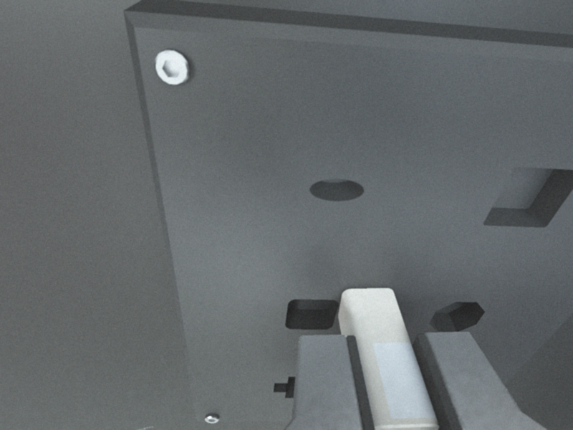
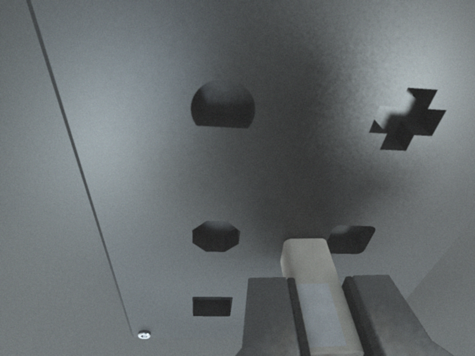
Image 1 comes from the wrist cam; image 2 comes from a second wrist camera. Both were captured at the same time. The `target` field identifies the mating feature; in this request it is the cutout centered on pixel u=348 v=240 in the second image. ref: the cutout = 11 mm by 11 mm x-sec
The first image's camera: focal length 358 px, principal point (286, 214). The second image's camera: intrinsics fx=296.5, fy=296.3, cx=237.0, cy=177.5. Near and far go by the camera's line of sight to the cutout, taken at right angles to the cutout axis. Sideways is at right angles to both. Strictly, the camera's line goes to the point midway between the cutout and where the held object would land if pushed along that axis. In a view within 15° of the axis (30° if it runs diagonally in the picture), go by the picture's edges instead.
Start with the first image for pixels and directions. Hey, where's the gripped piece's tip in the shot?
(364, 303)
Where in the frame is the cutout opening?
(311, 315)
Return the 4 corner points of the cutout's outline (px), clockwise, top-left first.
(288, 298), (340, 300), (331, 329), (284, 329)
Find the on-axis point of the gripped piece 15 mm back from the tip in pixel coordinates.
(381, 371)
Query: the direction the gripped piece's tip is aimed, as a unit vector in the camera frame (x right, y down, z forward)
[-0.04, -0.63, 0.78]
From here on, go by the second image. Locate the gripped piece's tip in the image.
(302, 251)
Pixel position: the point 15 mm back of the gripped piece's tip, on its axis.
(316, 307)
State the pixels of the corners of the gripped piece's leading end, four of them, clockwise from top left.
(284, 238), (327, 237), (319, 263), (279, 264)
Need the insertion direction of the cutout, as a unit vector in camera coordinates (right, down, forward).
[-0.04, -0.63, 0.78]
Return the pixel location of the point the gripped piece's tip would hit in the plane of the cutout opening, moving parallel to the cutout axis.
(302, 250)
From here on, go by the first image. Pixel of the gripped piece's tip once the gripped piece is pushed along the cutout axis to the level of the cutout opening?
(364, 303)
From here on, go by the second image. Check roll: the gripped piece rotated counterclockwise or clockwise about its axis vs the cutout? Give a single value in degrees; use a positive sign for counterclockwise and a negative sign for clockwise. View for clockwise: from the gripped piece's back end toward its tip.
4
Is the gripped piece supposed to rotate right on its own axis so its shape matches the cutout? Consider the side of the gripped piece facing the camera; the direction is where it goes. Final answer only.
Yes
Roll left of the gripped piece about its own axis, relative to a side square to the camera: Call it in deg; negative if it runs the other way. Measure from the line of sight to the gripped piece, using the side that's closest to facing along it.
-17
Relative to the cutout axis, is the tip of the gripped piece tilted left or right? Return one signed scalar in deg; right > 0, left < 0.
0
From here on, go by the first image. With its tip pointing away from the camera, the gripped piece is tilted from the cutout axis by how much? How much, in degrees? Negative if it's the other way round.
0
